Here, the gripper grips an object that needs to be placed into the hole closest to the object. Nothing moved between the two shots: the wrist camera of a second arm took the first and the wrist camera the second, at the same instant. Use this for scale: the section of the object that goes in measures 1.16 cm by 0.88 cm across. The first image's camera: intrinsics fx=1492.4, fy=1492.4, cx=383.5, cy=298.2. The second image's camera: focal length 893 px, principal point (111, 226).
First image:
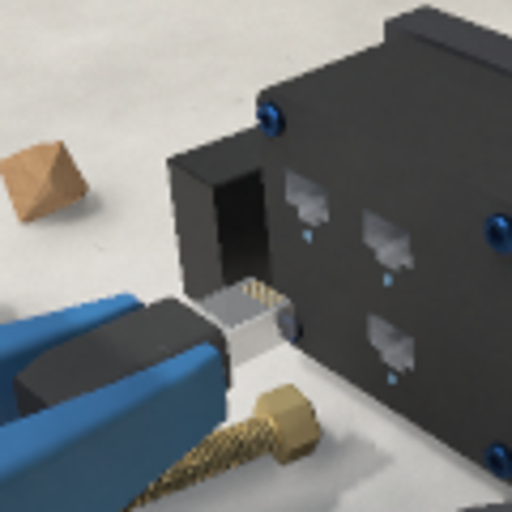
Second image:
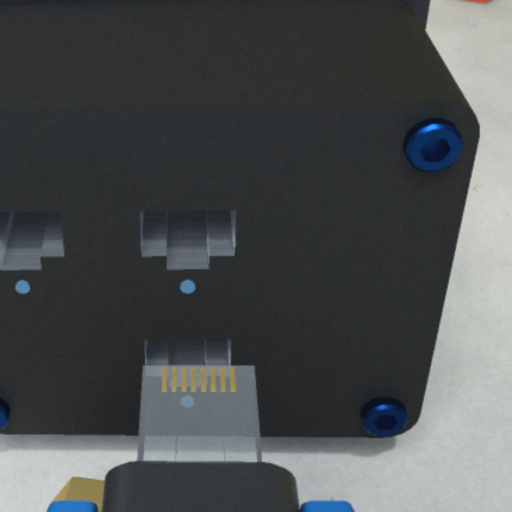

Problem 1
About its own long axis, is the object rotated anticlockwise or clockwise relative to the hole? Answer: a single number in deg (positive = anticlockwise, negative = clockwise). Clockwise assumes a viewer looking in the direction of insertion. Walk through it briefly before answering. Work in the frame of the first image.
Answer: Across its leading end, its midline runs from (272, 282) to (277, 327)
Matched to the hole, that would run from (273, 283) to (277, 327)
So it's rolled about 1° anticlockwise
Answer: +1

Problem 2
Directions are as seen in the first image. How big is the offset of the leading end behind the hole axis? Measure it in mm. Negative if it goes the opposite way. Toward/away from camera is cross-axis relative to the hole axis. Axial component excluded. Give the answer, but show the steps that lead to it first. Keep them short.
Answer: The first image: leading end at (275, 305), hole at (386, 238)
The second image: leading end at (198, 386), hole at (187, 233)
Let g be the gap along the axis, d the offset away from the first image's camera, and s the offset downward in the first image
s ≈ 1.9 mm
In the first image it looks 21.6 mm out along the axis: 0.83 g + 0.56 d = 21.6
In the second image it looks 0.8 mm across the axis (right is positive): -0.8 d + 0.6 s = 0.8
Solving: g = 25.7 mm, d = 0.4 mm
Answer: +0.4
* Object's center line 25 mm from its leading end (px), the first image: (148, 366)
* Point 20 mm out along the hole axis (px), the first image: (298, 281)
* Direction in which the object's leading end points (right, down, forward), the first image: [0.76, -0.38, 0.53]
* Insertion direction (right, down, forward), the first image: [0.75, -0.38, 0.54]
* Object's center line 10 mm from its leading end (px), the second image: (199, 460)
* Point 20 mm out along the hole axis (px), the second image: (190, 337)
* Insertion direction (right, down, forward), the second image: [0.06, -0.57, 0.82]
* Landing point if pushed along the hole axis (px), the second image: (194, 245)
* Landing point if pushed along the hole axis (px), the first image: (390, 248)
